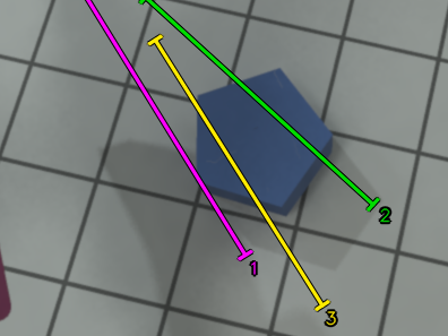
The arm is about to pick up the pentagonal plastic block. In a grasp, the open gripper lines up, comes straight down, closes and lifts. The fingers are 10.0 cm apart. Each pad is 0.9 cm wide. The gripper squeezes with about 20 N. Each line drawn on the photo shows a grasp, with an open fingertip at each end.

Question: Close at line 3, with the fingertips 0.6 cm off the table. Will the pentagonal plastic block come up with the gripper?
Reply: Yes
